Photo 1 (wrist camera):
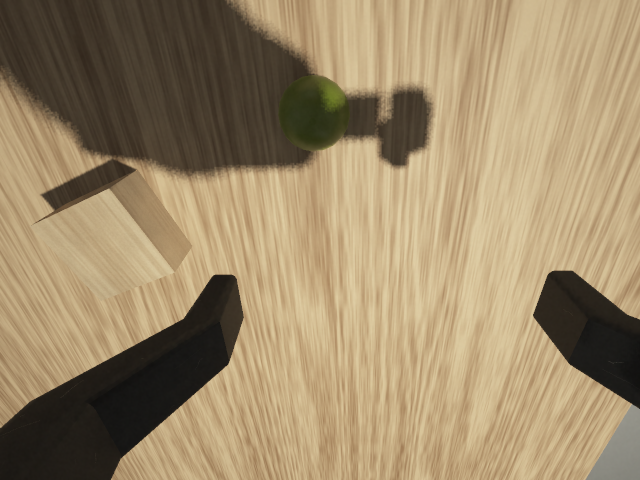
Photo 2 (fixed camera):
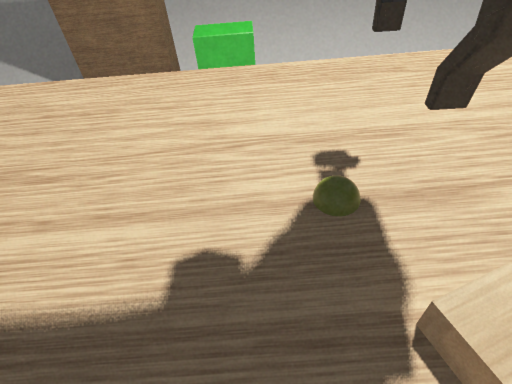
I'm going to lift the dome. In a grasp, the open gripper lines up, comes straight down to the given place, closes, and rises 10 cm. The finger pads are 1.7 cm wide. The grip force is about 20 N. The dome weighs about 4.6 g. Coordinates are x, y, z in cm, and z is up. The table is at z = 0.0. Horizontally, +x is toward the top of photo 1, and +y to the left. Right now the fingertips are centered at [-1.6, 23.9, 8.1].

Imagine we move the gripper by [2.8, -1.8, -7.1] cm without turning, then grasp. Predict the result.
A finger hits the dome on the way in.

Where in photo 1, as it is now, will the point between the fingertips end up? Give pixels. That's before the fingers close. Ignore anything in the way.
[414, 133]

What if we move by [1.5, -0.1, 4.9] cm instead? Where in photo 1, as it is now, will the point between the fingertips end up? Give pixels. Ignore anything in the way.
[460, 444]

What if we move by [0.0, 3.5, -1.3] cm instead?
[267, 269]

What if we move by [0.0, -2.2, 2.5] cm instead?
[510, 375]
